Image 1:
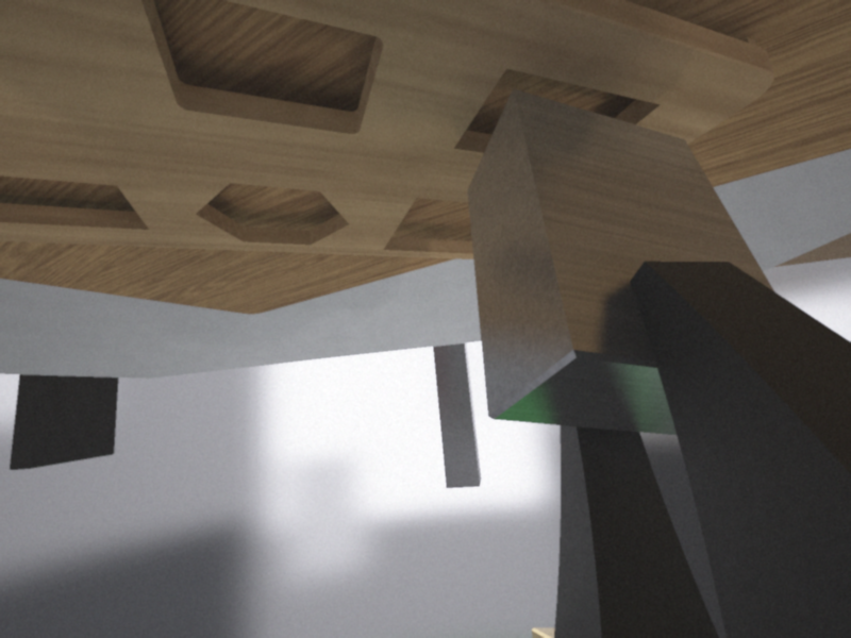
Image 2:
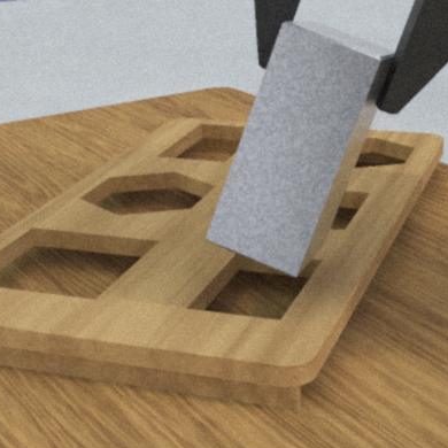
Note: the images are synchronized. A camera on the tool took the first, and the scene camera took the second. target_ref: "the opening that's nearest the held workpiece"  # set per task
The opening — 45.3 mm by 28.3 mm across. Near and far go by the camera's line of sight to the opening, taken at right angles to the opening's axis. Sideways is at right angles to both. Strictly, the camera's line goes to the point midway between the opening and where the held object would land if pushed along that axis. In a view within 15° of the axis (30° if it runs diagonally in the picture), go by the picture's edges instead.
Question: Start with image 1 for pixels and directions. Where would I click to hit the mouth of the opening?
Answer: (552, 127)
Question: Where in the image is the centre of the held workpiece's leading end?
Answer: (568, 164)
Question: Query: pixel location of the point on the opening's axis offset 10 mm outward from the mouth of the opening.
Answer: (557, 161)
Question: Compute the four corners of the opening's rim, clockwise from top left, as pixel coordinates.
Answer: (506, 68), (660, 104), (582, 167), (453, 148)
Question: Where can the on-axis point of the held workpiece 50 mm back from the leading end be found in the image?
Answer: (622, 335)
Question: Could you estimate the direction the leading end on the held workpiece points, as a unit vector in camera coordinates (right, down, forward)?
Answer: [0.00, -0.85, 0.53]
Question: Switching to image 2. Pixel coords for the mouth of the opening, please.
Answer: (257, 283)
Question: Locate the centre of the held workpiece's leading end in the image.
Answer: (267, 244)
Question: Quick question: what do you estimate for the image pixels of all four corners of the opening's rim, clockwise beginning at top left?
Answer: (238, 251), (322, 259), (280, 320), (186, 308)
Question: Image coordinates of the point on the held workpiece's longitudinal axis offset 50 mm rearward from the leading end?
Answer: (327, 84)
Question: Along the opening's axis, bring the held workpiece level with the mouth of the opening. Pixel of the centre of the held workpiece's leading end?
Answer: (268, 284)
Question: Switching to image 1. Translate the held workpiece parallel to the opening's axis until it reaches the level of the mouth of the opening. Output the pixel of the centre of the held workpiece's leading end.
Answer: (560, 119)
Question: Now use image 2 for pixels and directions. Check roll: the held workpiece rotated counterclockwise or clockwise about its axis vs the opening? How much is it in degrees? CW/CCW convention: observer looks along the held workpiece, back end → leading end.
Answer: counterclockwise, 3°
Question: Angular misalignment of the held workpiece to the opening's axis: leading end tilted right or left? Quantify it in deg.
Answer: left, 21°
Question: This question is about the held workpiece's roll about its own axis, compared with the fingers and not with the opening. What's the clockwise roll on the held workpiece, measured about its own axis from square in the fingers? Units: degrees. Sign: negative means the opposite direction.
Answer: 14
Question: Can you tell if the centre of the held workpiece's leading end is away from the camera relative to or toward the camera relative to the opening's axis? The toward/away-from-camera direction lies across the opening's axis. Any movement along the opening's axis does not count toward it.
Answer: toward
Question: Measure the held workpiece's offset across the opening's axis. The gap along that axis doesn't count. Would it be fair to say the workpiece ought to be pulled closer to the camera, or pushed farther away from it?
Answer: pushed
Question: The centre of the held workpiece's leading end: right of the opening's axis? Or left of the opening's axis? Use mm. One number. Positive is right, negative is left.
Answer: 3
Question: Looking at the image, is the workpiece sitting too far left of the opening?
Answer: No
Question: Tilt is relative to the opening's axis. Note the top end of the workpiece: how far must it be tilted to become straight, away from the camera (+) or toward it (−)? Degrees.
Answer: -5°
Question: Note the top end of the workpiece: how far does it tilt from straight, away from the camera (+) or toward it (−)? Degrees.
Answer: 5°
